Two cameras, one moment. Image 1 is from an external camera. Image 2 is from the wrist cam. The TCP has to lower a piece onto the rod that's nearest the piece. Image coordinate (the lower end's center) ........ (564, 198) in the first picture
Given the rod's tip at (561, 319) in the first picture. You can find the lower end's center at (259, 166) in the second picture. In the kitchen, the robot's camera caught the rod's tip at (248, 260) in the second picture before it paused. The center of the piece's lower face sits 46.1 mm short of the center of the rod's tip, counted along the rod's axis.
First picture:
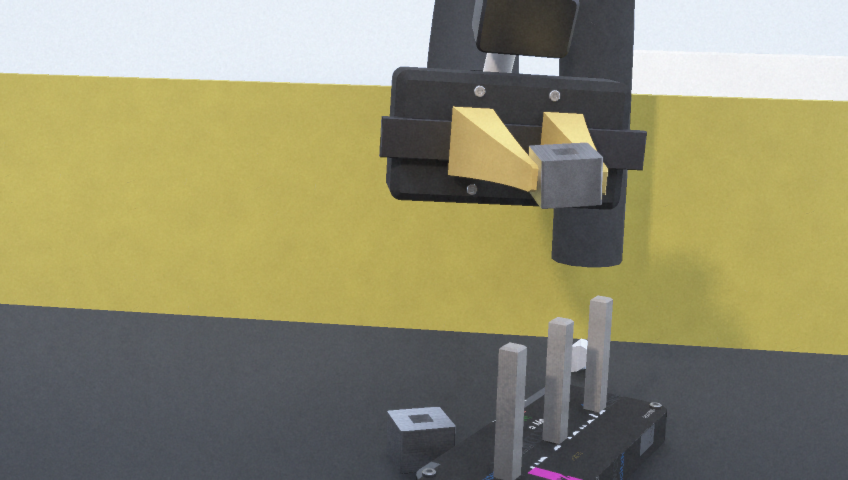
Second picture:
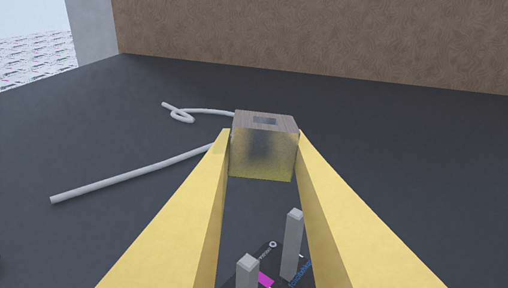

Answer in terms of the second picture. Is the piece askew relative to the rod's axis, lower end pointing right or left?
left
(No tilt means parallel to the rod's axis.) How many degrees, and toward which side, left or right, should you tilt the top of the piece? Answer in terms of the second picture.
3.7 degrees, left
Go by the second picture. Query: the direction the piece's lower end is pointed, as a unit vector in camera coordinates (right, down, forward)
[-0.12, 0.94, 0.32]
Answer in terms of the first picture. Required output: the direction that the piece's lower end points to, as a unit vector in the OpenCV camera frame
[0.03, 0.94, 0.34]
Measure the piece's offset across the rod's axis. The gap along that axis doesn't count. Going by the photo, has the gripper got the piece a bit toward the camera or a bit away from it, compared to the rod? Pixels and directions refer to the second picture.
A bit away from the camera, 2.5 mm.
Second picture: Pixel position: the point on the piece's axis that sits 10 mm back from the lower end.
(262, 140)
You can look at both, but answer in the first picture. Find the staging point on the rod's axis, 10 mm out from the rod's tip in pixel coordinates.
(562, 293)
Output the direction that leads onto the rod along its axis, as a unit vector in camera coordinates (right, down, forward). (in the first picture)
[-0.03, 0.98, 0.20]
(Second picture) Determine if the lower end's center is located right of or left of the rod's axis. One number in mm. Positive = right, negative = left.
2.0
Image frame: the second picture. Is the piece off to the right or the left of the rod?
It's off to the right.
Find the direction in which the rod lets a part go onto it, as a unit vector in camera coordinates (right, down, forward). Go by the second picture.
[-0.05, 0.89, 0.45]
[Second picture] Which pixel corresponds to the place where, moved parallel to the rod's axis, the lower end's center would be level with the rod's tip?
(253, 256)
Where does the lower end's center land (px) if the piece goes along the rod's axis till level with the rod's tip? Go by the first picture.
(557, 321)
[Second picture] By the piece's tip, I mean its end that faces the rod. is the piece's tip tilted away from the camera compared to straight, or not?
no
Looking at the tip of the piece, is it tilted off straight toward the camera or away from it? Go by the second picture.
Toward
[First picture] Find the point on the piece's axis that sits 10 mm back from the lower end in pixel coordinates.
(564, 171)
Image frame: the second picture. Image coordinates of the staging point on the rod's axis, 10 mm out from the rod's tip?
(249, 243)
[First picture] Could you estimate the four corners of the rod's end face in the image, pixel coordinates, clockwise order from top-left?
(552, 319), (557, 316), (570, 319), (565, 322)
